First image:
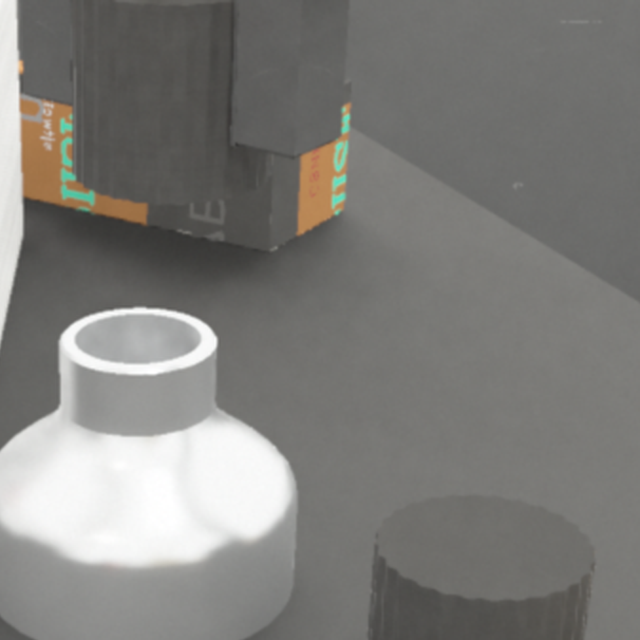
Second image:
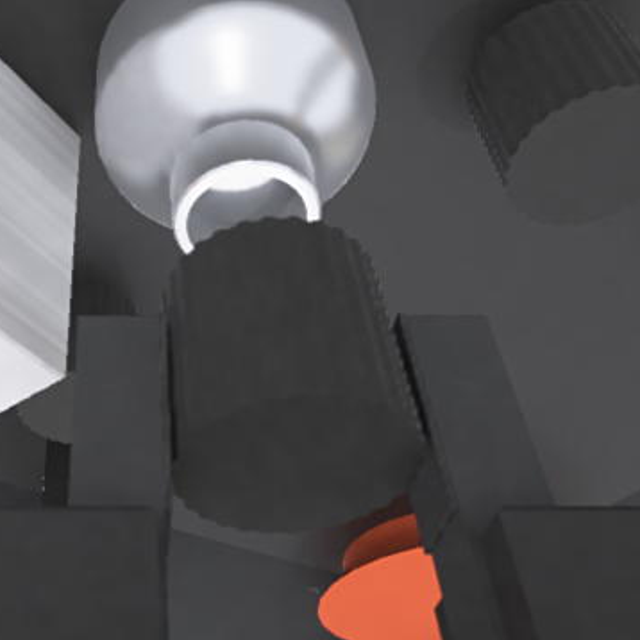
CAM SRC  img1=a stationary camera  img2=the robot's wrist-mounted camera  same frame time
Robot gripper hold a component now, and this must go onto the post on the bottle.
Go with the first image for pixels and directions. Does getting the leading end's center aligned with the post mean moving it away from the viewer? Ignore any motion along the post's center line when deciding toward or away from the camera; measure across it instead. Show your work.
The first image: leading end at (170,171), post at (137,338)
The second image: leading end at (267,299), post at (246,223)
Let g be the gap along the axis, d the offset away from the first image's camera, and s the offset to the right in the first image
s ≈ 4.7 mm
In the first image it looks 24.2 mm out along the axis: 0.92 g + 0.4 d = 24.2
In the second image it looks 10.4 mm out along the axis: 0.66 g - 0.66 d - 0.36 s = 10.4
Solving: g = 23.9 mm, d = 5.6 mm
So: no
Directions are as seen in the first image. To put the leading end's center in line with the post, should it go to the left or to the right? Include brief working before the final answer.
Leading end at (170,171), post at (137,338)
Gap along the axis ≈ 24.0 mm
Pushed straight on, it lands at (169,323)
Its miss has a component of 31.3 px to the right
Scale that way ≈ 6.63 px/mm
Offset = 31.3 / 6.63 = 4.7 mm
So: left
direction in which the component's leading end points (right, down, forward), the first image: [0.03, 0.86, 0.51]
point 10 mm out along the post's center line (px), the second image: (252,266)
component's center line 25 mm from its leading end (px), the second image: (293,453)
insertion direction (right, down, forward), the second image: [0.00, -0.77, 0.64]
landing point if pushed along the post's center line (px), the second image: (251,186)
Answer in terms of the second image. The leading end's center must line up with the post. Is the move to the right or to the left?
left
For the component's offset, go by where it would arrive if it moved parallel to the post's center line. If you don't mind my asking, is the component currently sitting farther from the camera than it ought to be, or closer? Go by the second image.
closer
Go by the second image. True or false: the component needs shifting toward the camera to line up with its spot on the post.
False
